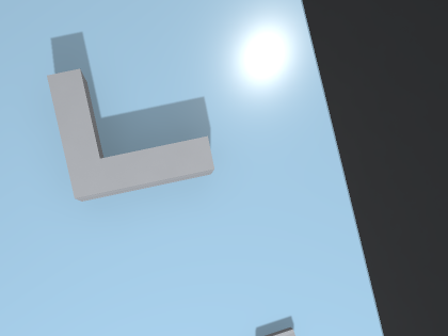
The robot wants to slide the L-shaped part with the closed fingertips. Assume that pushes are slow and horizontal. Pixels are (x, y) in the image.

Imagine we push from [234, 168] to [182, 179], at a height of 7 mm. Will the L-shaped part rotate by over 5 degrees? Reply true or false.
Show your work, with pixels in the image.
In the image, it goes mostly left.
The center of mass is at [117, 151].
The push's line passes below the center of mass.
Pushing left, below the center of mass, turns it clockwise.
Answer: true
